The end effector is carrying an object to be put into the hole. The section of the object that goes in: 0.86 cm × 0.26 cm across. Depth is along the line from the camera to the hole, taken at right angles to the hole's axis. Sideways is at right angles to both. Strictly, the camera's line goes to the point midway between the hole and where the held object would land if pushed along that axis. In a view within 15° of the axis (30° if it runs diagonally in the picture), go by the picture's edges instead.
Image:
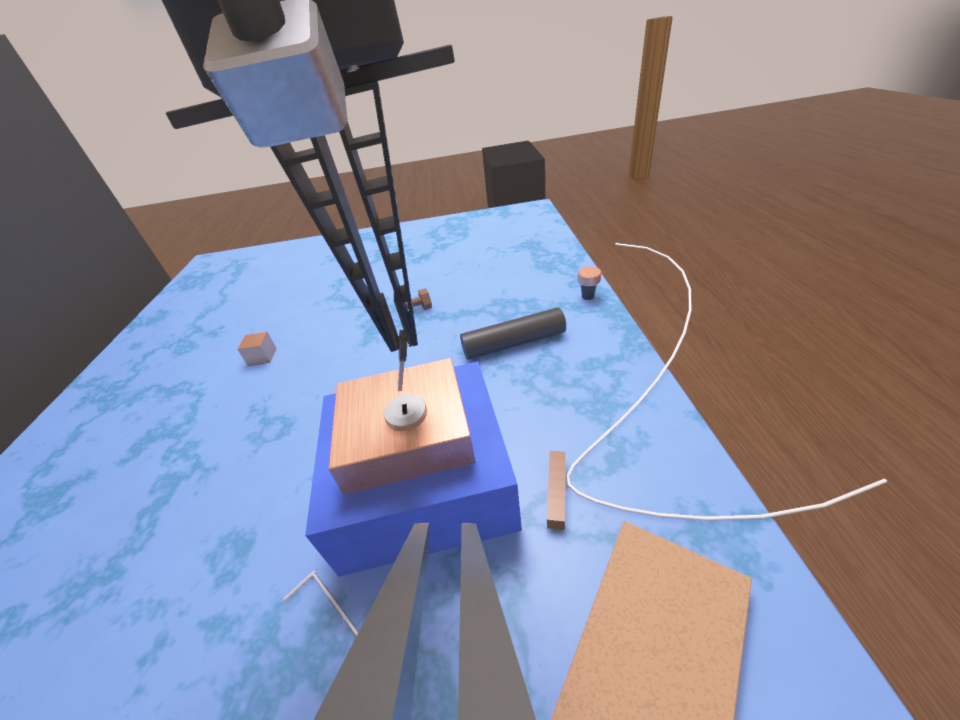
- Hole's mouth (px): (404, 409)
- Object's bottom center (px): (399, 389)
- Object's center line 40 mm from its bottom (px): (403, 337)
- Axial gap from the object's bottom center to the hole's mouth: 10 mm
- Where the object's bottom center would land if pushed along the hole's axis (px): (403, 400)
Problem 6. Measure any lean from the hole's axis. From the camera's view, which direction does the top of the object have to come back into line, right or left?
Left
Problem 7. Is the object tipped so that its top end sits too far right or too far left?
right
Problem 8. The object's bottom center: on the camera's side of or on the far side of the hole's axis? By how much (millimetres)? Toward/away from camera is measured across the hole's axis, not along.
Far side, 8 mm
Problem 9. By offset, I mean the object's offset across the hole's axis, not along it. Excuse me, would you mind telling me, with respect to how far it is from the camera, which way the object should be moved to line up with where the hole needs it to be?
Nearer the camera
